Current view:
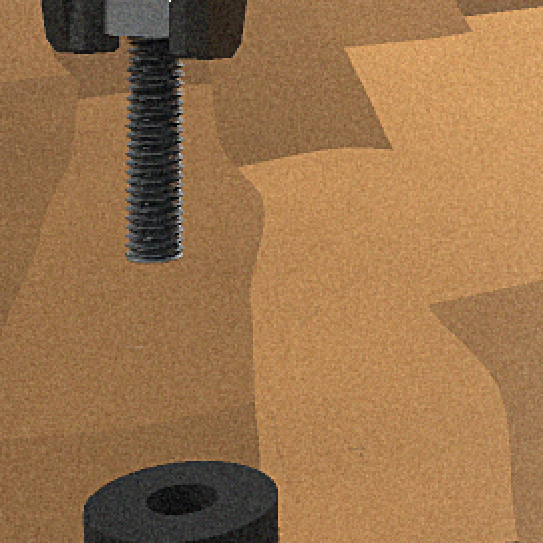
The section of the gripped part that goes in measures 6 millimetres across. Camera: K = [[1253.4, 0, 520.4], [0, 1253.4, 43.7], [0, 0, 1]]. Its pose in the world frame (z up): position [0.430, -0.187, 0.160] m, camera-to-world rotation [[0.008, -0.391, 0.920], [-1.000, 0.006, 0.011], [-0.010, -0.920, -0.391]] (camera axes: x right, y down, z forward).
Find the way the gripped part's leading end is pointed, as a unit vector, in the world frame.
[-0.33, 0.03, -0.94]

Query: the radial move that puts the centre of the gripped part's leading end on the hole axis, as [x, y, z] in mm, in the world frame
[-8.3, -5.1, 2.7]

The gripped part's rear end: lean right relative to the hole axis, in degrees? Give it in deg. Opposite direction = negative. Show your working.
Leading end at (154, 258)
20 mm back along its center line: (154, 67)
If it were straight, that would be at (151, 67)
The difference has a component of 3.3 px right
At about 10.12 px/mm, that's 3.3 / 10.12 = 0.3 mm
Its rear end leans asin(0.3 / 20) = 1° that way, so its leading end points left
=> 1

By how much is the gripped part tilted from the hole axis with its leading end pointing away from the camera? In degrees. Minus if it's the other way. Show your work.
Leading end at (154, 258)
20 mm back along its center line: (154, 67)
If it were straight, that would be at (151, 67)
The difference has a component of 0.3 px away from the camera
At about 0.96 px/mm, that's 0.3 / 0.96 = 0.3 mm
Its rear end leans asin(0.3 / 20) = 1° that way, so its leading end points towards the camera
=> -1

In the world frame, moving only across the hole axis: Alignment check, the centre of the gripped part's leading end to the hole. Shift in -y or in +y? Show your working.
Move right ≈ 2.4 mm, along [0.27, -0.96, -0.10]
Move away from the camera ≈ -9.8 mm, along [0.91, 0.28, -0.30]
y: 2.4 × -0.96 + -9.8 × 0.28 = -5.0 mm
=> -y

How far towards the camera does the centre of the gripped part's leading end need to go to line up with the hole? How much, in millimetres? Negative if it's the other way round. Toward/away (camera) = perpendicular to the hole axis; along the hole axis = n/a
9.8

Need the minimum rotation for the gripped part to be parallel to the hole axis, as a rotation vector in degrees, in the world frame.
[-1, -1, 0]

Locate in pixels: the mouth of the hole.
(182, 498)

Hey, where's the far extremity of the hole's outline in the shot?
(182, 483)

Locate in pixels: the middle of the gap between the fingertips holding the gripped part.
(143, 55)

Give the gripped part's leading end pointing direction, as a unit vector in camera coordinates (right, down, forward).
[-0.02, 1.00, 0.06]

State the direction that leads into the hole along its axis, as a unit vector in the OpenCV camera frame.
[-0.01, 1.00, 0.08]

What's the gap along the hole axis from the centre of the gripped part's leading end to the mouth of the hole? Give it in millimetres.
21.8 mm

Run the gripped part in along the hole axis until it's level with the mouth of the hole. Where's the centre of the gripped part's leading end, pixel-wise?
(157, 461)
